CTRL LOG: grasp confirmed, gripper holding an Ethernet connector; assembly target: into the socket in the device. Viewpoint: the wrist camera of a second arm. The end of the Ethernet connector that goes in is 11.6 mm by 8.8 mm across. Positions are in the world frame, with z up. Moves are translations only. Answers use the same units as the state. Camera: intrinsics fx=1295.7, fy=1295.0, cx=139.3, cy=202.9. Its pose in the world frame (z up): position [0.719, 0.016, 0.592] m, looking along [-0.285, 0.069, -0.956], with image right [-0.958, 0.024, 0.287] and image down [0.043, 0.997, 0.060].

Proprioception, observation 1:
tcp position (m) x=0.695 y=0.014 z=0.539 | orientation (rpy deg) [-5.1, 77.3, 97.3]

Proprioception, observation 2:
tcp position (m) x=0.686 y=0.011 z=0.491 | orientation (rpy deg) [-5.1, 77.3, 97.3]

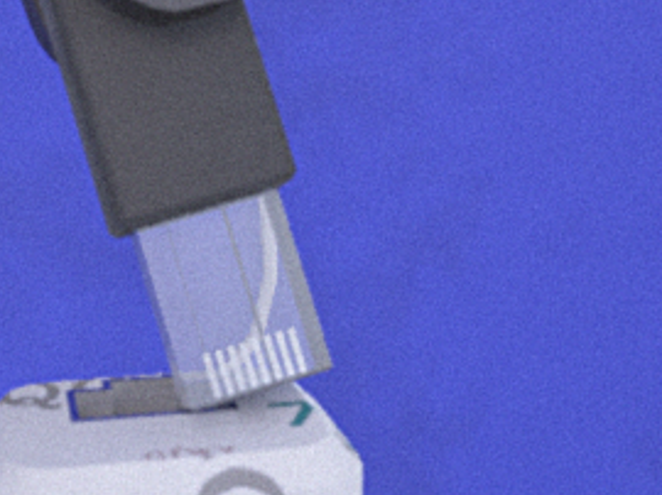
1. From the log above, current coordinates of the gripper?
x=0.686 y=0.011 z=0.491
